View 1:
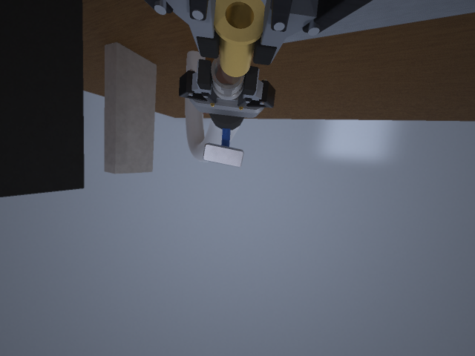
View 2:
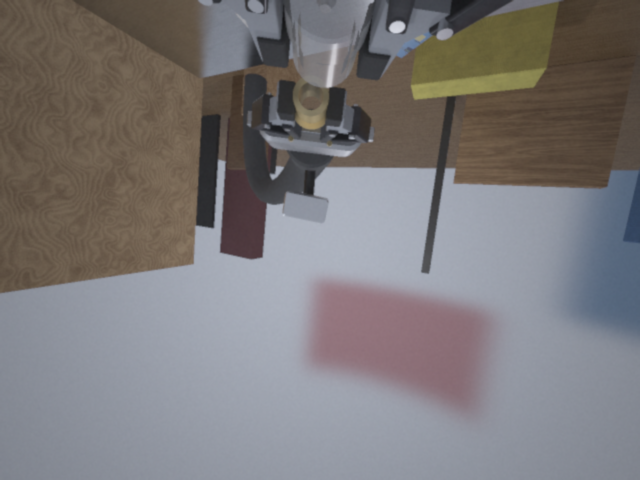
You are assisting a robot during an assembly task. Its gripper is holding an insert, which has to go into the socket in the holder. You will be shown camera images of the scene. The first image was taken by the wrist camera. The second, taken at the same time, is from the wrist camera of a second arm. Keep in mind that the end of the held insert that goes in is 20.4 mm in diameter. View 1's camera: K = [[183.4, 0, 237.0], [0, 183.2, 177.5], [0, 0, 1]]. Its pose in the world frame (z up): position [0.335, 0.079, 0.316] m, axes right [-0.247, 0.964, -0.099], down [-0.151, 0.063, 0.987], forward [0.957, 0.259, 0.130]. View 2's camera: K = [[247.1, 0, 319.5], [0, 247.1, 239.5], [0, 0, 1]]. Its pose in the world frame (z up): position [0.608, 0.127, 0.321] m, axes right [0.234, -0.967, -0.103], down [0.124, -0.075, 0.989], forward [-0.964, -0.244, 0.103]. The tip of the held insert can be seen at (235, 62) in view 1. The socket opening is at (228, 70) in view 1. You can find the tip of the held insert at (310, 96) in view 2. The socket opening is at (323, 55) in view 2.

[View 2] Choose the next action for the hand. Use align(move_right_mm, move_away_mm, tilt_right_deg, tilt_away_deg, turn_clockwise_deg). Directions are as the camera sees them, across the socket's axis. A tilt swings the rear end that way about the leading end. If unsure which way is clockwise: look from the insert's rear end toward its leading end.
align(5.2, 4.7, -1, -14, 0)
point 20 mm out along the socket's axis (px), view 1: (228, 59)
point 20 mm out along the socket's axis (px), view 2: (321, 80)
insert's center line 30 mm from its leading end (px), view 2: (311, 107)
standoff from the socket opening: 27.9 mm
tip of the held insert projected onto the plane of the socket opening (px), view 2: (311, 65)
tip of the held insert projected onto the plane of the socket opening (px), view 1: (233, 78)
